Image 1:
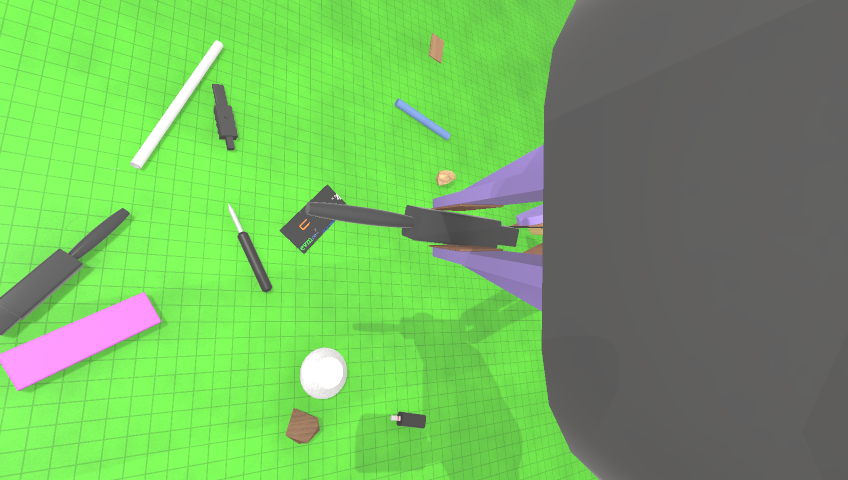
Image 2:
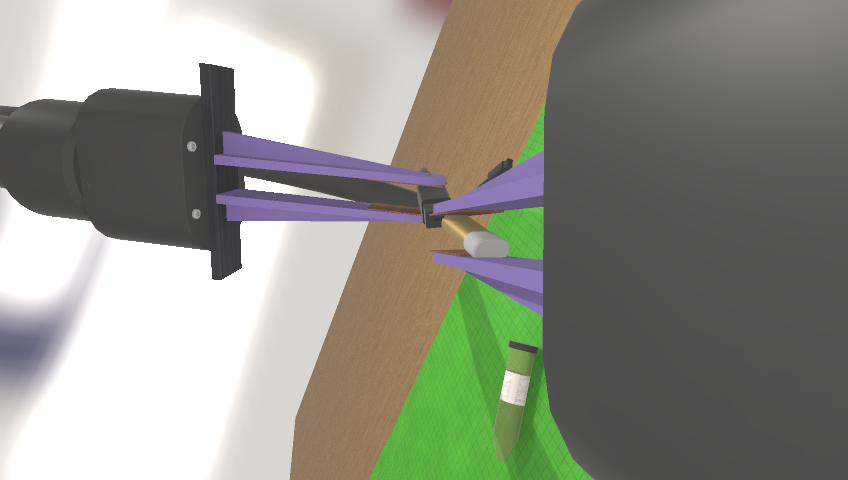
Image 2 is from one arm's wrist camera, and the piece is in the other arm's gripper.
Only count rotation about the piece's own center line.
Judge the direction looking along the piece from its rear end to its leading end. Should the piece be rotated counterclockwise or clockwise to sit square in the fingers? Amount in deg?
8.9° counterclockwise

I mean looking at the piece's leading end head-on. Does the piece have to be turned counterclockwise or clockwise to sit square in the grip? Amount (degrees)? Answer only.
8.9° clockwise
